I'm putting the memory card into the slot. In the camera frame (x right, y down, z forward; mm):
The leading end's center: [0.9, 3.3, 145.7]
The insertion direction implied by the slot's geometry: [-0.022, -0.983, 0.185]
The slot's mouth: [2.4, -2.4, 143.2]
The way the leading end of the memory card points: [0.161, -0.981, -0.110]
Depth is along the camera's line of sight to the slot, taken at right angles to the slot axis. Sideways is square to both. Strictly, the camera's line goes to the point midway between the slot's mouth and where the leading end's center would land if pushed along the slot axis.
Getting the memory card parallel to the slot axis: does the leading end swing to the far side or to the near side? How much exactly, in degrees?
Far side, 16.9 deg
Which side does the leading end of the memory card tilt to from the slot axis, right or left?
Right
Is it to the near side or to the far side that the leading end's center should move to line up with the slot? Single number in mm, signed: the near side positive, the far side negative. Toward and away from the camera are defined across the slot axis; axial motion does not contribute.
3.4
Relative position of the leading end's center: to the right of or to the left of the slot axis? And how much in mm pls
Left, 1.6 mm
